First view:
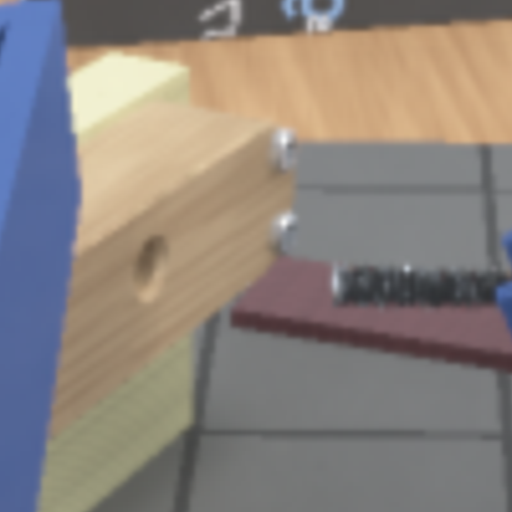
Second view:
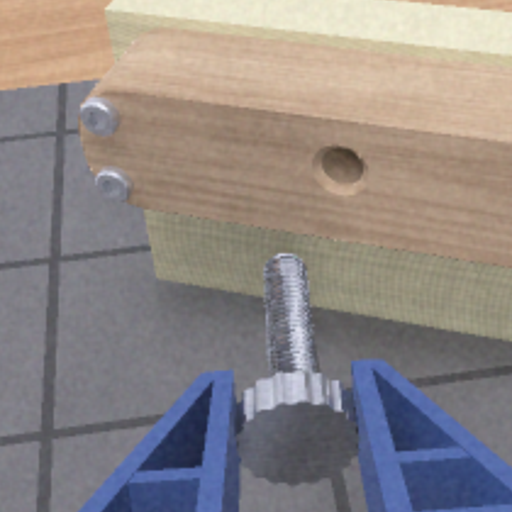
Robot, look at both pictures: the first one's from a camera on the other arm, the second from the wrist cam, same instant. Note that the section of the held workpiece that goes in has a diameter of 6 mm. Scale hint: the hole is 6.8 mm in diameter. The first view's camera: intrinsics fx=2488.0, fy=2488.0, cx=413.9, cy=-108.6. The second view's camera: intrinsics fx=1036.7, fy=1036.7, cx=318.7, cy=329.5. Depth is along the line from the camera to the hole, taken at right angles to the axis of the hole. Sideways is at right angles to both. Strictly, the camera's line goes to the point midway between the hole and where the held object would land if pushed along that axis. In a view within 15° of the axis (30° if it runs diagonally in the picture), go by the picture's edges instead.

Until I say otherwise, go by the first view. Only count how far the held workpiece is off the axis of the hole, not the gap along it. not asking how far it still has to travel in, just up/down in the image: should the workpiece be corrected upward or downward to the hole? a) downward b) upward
a

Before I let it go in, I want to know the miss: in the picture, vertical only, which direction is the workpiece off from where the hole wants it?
Up

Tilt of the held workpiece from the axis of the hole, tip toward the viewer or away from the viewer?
Toward

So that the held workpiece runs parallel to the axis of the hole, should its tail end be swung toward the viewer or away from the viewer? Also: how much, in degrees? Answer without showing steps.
Toward, 18°

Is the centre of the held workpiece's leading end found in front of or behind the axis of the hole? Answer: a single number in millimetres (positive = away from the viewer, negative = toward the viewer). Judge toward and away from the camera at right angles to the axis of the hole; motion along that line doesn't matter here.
-1.2

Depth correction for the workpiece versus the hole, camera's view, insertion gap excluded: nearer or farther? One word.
farther
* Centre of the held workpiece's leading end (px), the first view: (334, 285)
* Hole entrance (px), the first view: (151, 268)
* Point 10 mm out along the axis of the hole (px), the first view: (214, 282)
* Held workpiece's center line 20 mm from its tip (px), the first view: (484, 289)
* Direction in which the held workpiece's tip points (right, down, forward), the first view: [-1.00, -0.01, 0.08]
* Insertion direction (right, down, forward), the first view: [-0.90, -0.13, 0.41]
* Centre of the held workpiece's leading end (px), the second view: (285, 269)
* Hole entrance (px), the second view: (340, 171)
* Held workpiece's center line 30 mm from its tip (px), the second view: (297, 435)
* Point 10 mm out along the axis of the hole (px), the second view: (321, 209)
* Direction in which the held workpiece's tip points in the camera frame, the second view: [-0.07, -0.67, 0.74]
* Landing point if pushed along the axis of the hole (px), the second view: (341, 153)
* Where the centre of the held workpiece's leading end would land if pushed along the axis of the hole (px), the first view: (152, 245)
